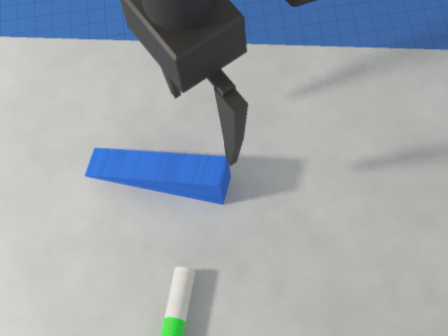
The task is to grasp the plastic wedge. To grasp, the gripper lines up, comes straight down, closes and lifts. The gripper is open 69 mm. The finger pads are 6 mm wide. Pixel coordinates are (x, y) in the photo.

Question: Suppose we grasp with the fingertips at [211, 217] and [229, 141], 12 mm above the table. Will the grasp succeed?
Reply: Yes
